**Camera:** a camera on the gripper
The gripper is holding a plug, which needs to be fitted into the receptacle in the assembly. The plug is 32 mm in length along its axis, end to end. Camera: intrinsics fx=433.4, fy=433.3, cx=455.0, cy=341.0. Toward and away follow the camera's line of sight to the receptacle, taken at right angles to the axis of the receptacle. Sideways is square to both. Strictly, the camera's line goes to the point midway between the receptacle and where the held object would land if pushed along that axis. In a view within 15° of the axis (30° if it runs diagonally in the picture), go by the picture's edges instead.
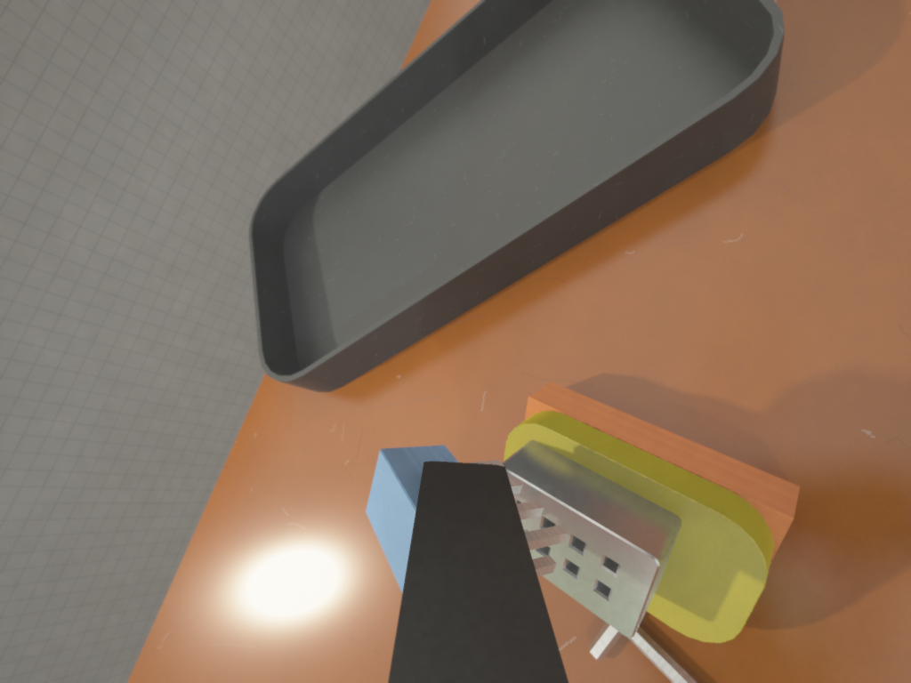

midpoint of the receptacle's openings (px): (559,547)
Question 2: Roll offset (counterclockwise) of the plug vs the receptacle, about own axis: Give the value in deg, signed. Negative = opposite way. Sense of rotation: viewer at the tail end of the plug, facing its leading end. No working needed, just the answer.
0
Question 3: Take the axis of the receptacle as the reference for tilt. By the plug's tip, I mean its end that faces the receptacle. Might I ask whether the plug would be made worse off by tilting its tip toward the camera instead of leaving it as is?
No
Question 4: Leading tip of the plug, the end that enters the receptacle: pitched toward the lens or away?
Away
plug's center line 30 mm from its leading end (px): (408,530)
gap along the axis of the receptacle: 6 mm
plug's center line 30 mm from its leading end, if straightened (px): (436,598)
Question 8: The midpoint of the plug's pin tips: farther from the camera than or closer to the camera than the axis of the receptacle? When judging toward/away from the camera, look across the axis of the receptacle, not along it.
closer
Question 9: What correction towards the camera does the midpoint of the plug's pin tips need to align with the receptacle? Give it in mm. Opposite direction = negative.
-7
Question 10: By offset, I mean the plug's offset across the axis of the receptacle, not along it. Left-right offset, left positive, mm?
11 mm
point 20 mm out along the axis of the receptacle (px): (513,603)
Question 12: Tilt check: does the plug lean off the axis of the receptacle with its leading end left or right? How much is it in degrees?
right, 24°
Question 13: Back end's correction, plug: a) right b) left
a
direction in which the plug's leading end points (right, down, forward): [0.85, 0.08, 0.52]
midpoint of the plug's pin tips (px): (523,511)
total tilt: 25°
